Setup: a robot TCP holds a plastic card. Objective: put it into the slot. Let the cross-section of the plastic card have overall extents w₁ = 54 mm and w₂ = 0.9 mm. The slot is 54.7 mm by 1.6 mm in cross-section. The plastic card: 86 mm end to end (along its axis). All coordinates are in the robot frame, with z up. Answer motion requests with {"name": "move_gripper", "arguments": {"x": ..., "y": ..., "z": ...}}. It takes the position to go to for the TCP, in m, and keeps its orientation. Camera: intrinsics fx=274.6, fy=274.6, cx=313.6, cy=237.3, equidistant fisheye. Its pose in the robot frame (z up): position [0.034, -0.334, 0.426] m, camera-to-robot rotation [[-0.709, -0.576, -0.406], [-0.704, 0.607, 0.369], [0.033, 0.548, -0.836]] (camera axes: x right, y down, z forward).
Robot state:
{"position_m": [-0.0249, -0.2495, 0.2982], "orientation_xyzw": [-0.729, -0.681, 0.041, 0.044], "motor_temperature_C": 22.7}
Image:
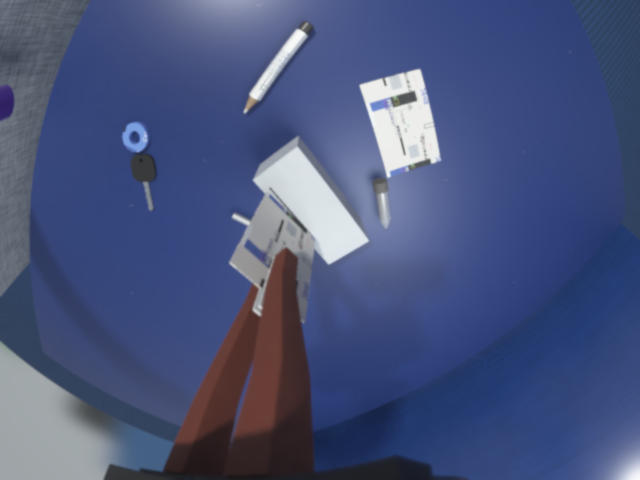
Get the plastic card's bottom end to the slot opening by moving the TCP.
{"name": "move_gripper", "arguments": {"x": -0.0249, "y": -0.2496, "z": 0.2940}}
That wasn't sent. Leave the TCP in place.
{"name": "move_gripper", "arguments": {"x": -0.0249, "y": -0.2495, "z": 0.2982}}
